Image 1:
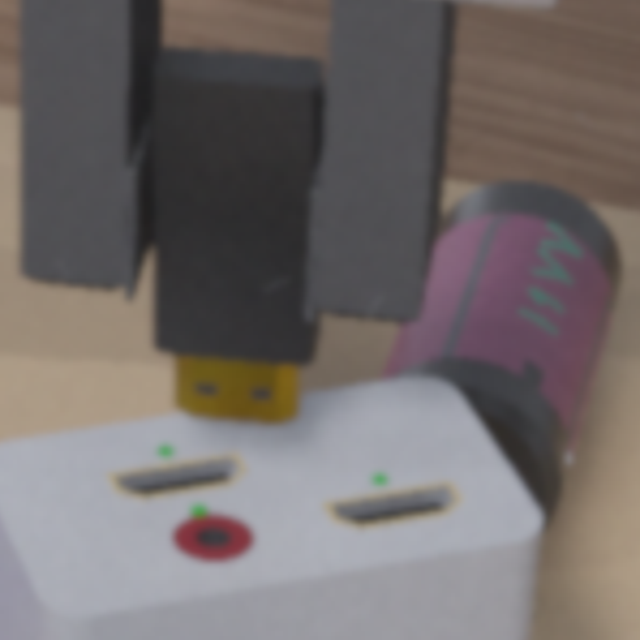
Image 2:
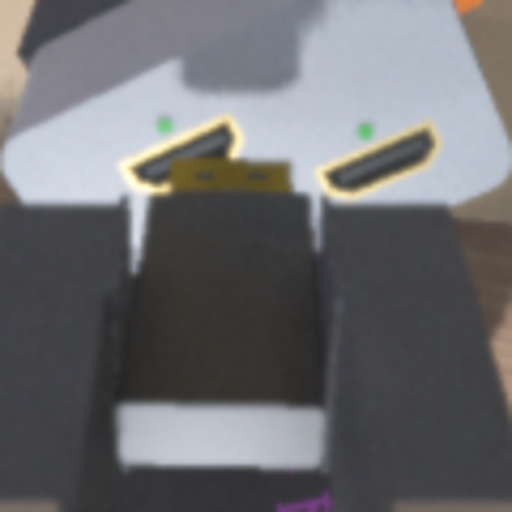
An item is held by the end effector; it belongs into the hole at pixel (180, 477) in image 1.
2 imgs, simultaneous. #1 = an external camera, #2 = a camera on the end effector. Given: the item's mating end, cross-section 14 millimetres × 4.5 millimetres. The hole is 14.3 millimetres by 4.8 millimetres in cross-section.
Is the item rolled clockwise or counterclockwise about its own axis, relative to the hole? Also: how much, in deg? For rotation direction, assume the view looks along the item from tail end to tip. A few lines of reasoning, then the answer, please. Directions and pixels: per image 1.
Across its tip, its midline runs from [175, 406] to [298, 418]
Matched to the hole, that would run from [177, 423] to [295, 401]
So it's rolled about 27° clockwise
=> 27° clockwise
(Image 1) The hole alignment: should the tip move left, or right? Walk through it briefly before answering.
Tip at [236, 412], hole at [180, 477]
Gap along the axis ≈ 8.0 mm
Pushed straight in, it lands at [234, 471]
Its miss has a component of 54.1 px right
Scale that way ≈ 8.87 px/mm
Offset = 54.1 / 8.87 = 6.1 mm
=> left
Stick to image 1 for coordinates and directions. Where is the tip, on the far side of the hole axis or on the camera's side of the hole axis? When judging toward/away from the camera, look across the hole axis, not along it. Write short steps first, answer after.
Image 1: tip at [236, 412], hole at [180, 477]
Image 2: tip at [232, 174], hole at [185, 158]
Let g be the gap along the axis, d the offset away from image 1's camera, and s the offset to the right in image 1
s ≈ 6.1 mm
In image 1 it looks 7.5 mm out along the axis: 0.82 g + 0.57 d - 0.01 s = 7.5
In image 2 it looks 1.5 mm out along the axis: 0.5 g - 0.85 d - 0.18 s = 1.5
Solving: g = 8.1 mm, d = 1.7 mm
=> far side
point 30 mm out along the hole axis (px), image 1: [186, 250]
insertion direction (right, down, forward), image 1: [-0.04, 0.81, 0.58]
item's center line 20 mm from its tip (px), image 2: [227, 274]
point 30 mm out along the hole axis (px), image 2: [176, 305]
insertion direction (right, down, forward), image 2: [0.00, -0.60, 0.80]
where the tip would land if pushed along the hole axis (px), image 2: [231, 140]
